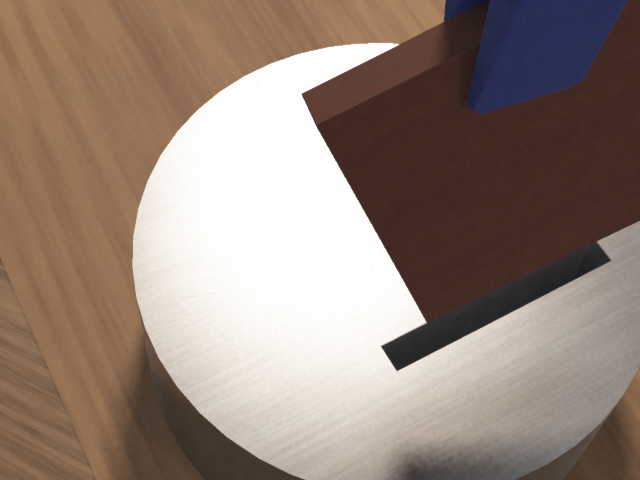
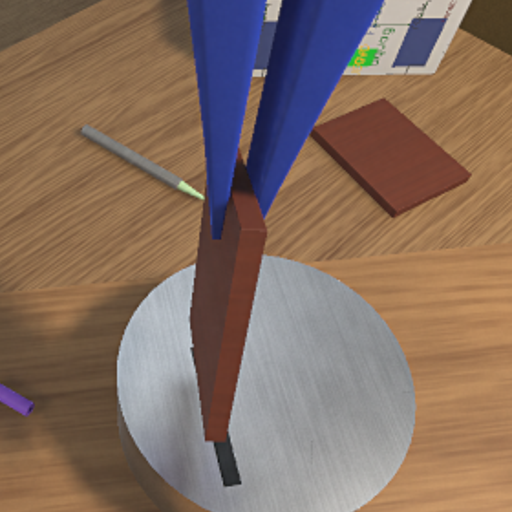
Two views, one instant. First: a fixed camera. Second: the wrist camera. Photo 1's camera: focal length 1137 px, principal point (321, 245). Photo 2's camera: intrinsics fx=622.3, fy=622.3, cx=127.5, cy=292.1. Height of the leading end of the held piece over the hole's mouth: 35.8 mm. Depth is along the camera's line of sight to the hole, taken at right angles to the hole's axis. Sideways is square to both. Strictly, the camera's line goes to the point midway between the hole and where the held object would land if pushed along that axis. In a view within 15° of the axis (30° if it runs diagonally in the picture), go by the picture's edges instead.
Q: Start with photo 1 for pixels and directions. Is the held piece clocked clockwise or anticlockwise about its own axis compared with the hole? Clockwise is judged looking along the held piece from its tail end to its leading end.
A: clockwise

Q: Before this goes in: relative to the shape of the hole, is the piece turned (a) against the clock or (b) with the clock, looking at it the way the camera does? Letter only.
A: b

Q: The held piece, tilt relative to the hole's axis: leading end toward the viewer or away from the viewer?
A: away

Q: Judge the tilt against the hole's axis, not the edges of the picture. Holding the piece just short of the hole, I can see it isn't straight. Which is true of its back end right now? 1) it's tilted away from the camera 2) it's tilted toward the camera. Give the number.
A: 2

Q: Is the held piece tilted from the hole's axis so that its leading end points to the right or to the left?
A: right

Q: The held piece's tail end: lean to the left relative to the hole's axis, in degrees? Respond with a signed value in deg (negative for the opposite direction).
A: 15

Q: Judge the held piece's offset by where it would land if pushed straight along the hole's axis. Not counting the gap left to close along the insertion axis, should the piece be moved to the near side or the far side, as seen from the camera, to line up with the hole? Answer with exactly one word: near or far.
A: far

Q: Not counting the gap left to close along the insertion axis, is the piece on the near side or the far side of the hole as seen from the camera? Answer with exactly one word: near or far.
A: near
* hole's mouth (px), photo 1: (499, 301)
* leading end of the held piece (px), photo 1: (555, 245)
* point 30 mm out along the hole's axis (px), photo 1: (527, 230)
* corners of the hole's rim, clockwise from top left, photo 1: (381, 345), (593, 238), (611, 260), (397, 370)
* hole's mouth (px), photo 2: (214, 411)
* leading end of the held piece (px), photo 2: (205, 374)
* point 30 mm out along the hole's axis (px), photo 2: (225, 379)
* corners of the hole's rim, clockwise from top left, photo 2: (190, 347), (206, 345), (241, 483), (224, 486)
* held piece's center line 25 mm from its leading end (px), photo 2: (214, 317)
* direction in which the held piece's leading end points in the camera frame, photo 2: [-0.03, 0.79, 0.61]
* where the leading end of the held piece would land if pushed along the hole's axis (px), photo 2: (195, 413)
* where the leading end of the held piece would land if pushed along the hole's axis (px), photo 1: (517, 329)

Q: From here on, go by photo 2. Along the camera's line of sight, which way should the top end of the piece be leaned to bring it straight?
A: Toward the camera

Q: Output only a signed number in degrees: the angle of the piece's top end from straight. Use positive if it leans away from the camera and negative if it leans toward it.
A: 19
